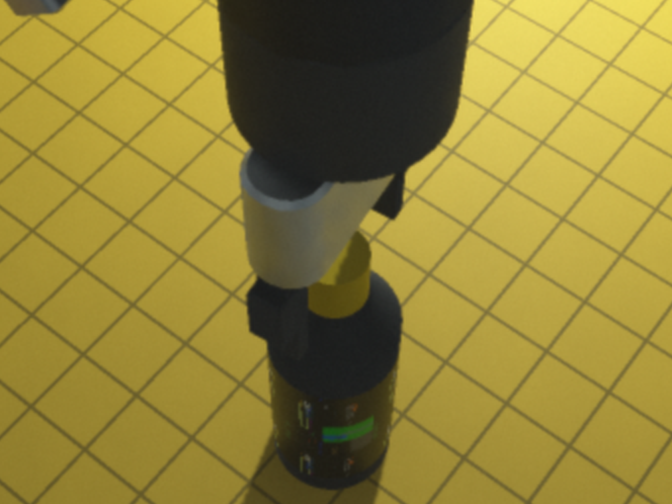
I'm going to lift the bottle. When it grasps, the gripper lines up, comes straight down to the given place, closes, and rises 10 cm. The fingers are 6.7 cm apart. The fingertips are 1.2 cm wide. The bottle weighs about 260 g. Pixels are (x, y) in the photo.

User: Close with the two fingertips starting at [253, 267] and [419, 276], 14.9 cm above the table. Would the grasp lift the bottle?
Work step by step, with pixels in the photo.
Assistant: Way in: clear.
The fingers overlap it by 2.3 cm from their tips.
Width at the pads: 2.7 cm
Once gripped, the pads press on it head-on.
Weight: about 260 g
Center of mass: [332, 370], 0.6 cm horizontally from the middle of where it's gripped
The pads can hold that.
Answer: Yes
